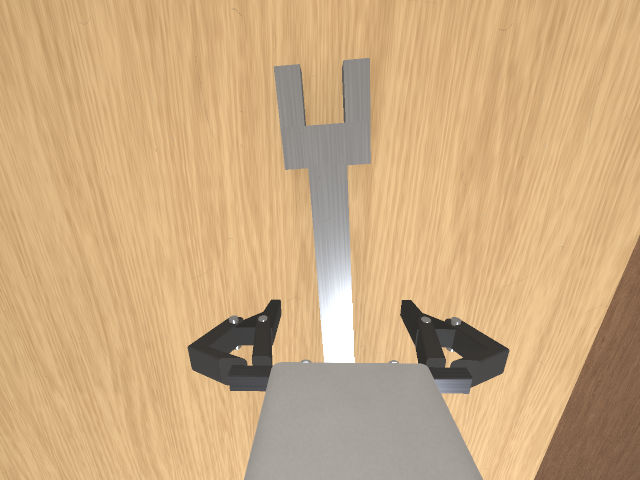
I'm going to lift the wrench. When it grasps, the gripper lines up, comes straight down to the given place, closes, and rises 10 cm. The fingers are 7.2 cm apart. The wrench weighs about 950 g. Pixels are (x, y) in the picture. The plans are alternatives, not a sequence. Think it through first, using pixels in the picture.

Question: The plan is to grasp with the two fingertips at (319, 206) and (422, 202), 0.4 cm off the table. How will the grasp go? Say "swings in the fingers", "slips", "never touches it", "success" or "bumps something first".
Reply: Way in: a finger hits the wrench at (318, 202).
Answer: bumps something first

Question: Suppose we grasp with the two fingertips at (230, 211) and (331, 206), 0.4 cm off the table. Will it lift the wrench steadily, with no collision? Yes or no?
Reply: Way in: a finger hits the wrench at (340, 201).
Answer: No
